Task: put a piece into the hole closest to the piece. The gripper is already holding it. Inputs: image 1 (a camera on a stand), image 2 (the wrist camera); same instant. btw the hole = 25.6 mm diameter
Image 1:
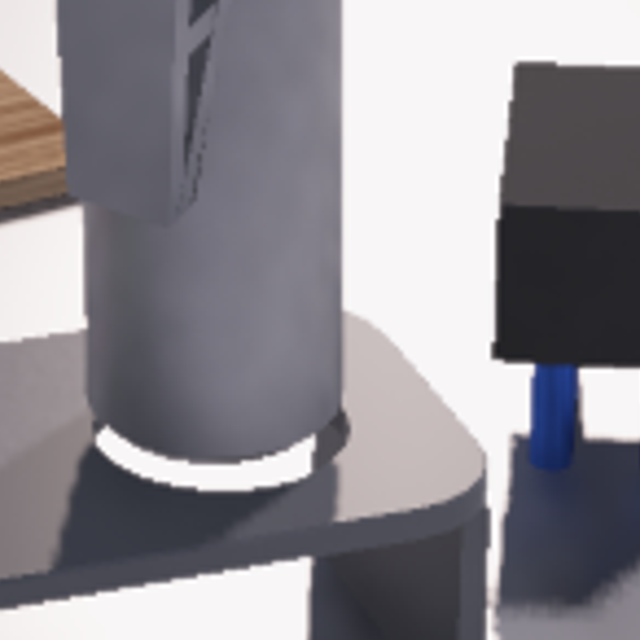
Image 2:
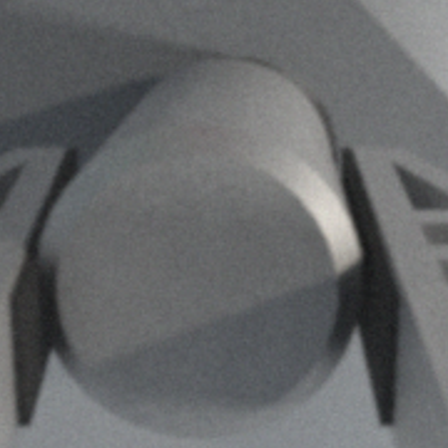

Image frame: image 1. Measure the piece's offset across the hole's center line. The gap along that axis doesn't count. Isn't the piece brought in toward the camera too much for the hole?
Yes

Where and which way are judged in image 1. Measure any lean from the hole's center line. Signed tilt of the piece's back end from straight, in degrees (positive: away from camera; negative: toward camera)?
-2°

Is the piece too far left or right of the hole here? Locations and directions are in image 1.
left
